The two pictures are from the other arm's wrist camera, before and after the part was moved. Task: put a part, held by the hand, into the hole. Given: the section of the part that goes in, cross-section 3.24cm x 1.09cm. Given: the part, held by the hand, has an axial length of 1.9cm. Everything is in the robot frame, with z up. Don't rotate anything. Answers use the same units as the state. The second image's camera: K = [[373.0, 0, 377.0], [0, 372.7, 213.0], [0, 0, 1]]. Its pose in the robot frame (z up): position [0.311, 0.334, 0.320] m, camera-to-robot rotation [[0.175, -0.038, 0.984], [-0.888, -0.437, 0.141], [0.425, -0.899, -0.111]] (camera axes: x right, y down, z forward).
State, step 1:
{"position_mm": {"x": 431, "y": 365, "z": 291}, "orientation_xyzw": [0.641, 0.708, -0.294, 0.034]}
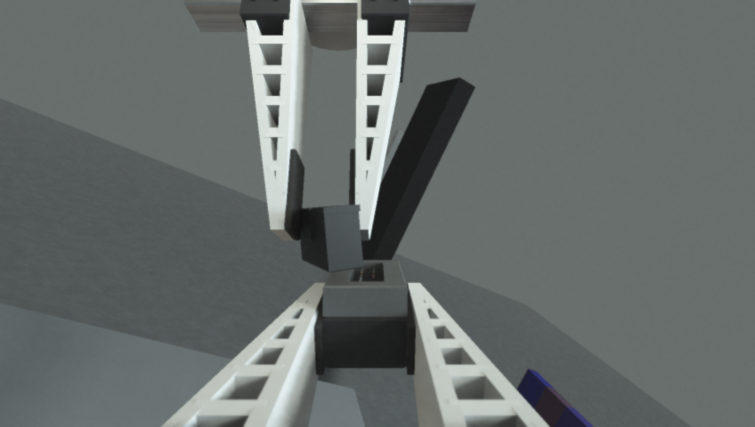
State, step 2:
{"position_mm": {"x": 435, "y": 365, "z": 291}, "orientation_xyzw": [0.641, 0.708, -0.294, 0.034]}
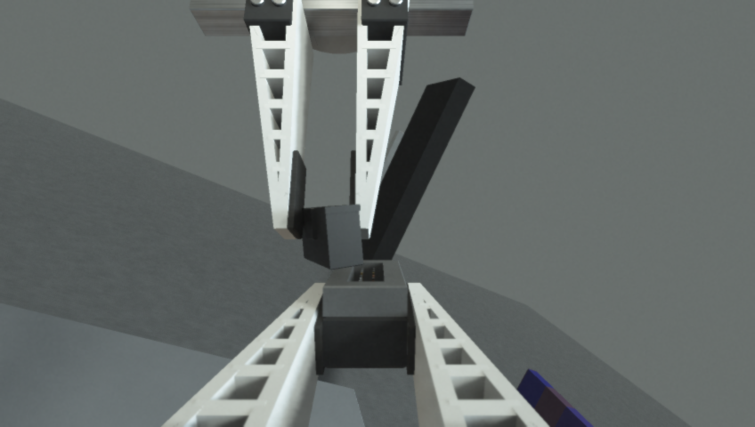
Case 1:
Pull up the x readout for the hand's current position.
435 mm
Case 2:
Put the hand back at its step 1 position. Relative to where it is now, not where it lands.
{"x": -4, "y": 0, "z": 0}
